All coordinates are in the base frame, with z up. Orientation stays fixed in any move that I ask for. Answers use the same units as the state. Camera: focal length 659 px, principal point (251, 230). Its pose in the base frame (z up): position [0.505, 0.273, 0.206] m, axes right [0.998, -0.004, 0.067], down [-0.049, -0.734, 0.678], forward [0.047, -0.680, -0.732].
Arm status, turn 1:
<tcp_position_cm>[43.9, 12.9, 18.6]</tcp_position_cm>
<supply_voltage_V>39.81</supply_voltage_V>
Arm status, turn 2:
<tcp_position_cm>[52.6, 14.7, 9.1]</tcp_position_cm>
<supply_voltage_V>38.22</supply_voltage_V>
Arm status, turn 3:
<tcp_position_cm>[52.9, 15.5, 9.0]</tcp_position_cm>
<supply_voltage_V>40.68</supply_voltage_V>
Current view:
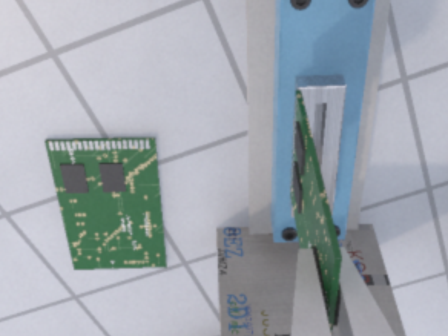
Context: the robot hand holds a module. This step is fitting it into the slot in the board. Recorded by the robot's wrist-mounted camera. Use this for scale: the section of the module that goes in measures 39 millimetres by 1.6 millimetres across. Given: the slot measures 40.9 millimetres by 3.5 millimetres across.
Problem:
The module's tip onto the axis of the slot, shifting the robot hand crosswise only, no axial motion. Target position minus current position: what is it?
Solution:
[0.9, -1.2, 0.0]
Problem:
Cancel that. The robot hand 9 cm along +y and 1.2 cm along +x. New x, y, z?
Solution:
[54.1, 24.5, 9.0]
